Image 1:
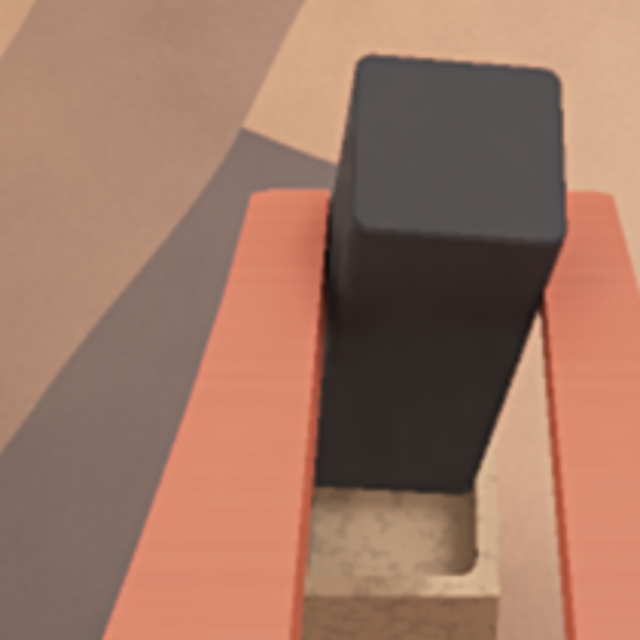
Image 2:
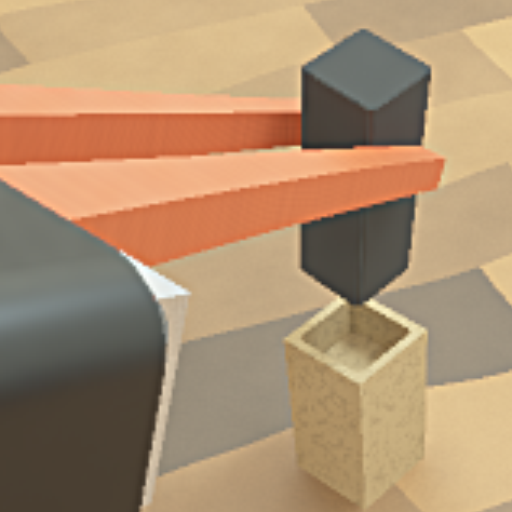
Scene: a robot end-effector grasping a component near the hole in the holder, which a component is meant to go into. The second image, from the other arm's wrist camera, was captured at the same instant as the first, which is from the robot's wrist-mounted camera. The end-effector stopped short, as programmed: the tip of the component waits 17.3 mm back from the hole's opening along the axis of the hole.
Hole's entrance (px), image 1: (392, 496)
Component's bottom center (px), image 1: (389, 413)
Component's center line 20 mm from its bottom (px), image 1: (416, 312)
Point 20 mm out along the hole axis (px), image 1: (388, 404)
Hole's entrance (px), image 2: (355, 334)
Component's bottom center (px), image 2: (354, 268)
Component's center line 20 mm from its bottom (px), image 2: (359, 190)
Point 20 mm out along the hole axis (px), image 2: (352, 258)
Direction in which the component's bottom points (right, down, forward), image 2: [-0.05, 0.56, 0.82]
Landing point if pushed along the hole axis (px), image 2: (357, 333)
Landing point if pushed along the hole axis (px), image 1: (392, 492)
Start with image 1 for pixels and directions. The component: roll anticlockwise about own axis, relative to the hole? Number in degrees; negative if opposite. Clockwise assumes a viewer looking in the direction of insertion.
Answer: 0
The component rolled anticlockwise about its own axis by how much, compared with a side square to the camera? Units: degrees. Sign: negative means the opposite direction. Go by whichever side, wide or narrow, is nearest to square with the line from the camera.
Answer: +13
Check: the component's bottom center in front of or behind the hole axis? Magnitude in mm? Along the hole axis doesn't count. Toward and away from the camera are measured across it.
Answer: 0.5 mm behind
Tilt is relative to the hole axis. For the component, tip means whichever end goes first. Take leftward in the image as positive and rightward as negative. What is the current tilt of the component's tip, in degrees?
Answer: 8°
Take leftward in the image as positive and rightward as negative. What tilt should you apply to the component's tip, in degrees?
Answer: -8°
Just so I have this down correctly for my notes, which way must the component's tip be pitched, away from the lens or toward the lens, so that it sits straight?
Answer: Toward
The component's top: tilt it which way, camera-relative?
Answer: Away from the camera.
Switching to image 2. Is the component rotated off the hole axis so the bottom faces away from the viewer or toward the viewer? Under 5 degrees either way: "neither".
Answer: Away
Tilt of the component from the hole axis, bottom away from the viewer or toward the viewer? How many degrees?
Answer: 6 degrees away
